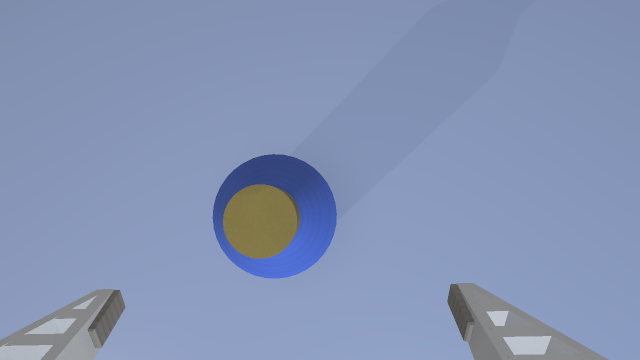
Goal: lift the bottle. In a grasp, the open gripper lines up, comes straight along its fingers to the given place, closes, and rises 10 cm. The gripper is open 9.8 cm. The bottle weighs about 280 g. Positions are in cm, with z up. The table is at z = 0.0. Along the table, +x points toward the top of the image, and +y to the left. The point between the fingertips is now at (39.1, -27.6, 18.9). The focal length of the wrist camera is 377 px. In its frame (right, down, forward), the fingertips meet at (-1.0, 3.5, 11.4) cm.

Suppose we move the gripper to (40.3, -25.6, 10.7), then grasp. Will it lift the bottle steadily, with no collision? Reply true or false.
true

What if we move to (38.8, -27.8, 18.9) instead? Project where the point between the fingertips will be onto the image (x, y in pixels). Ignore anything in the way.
(294, 305)

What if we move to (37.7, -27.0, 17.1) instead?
(271, 323)
